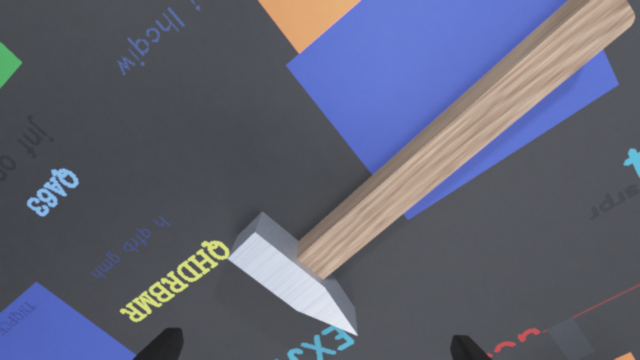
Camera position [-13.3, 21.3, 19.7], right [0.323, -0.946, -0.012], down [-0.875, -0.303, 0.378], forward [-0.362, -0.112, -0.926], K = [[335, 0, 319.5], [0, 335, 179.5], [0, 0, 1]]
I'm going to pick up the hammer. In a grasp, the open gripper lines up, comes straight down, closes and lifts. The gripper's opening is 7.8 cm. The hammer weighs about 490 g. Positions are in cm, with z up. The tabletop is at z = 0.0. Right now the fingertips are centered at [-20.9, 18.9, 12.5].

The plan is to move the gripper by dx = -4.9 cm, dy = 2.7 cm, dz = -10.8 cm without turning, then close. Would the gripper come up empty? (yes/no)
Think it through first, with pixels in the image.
Open fingertips: [193, 240] and [317, 243]
Their height above the table: 1.6 cm
Way in: a finger hits the hammer at [321, 250].
Answer: yes
